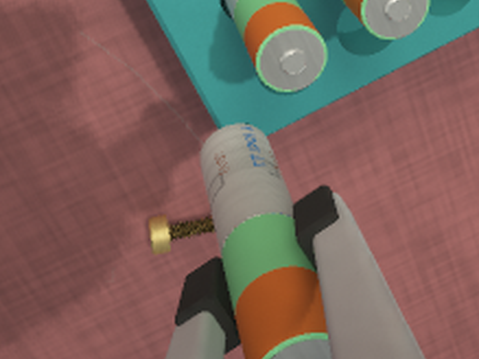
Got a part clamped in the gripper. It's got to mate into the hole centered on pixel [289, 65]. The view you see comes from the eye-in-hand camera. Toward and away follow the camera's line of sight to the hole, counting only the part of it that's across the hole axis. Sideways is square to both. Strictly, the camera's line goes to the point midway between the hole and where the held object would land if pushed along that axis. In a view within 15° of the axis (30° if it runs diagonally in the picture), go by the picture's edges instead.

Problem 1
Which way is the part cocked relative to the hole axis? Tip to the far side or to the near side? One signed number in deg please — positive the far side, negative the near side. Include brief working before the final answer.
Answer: Tip at (234, 153)
30 mm back along its center line: (269, 265)
If it were straight, that would be at (269, 264)
The difference has a component of 1.1 px to the far side
At about 4.83 px/mm, that's 1.1 / 4.83 = 0.2 mm
Its back end leans asin(0.2 / 30) = 0° that way
Answer: 0
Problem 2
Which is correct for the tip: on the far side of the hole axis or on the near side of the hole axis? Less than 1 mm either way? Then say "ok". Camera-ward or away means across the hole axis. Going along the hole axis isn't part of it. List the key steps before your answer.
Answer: Tip at (234, 153), hole at (289, 65)
Gap along the axis ≈ 34.9 mm
Pushed straight in, it lands at (208, 71)
Its miss has a component of 28.0 px to the near side
Scale that way ≈ 3.49 px/mm
Offset = 28.0 / 3.49 = 8.0 mm
Answer: Near side
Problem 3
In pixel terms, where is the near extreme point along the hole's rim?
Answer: (278, 38)
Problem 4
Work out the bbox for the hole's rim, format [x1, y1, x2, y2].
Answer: [256, 35, 321, 95]
